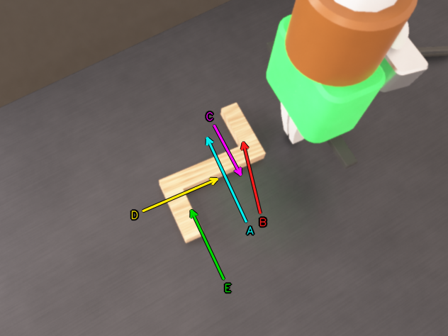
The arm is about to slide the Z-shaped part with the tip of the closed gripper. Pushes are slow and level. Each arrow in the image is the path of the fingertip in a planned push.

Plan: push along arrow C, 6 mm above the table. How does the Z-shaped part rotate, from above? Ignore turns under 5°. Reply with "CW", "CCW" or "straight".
CW
